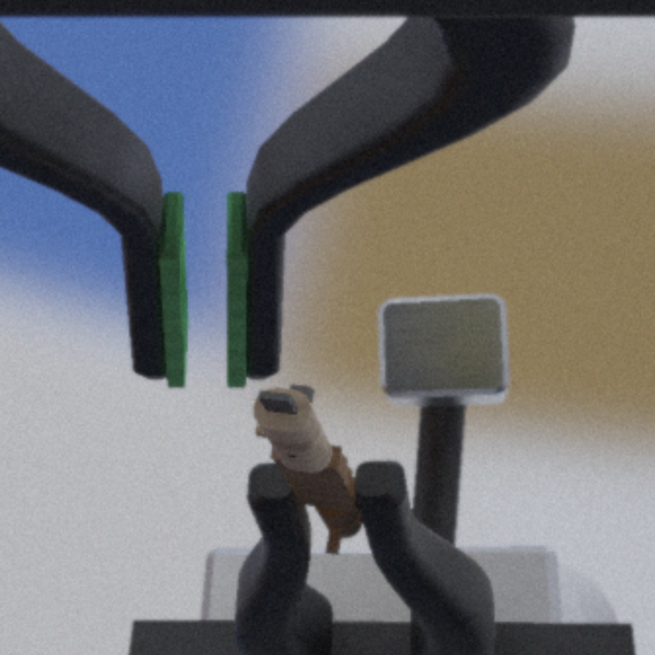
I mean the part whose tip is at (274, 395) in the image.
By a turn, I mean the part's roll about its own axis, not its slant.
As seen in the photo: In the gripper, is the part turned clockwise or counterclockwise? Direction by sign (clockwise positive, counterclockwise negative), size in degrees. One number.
10
